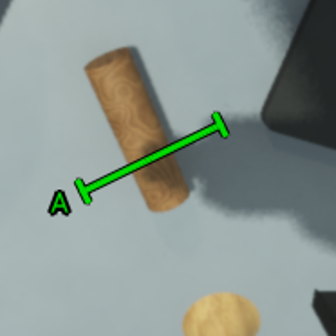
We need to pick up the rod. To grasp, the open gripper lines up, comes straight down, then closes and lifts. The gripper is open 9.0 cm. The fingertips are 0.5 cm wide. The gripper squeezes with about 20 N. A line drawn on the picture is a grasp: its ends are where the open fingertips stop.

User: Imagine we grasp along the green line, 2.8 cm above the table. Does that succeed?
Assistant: No
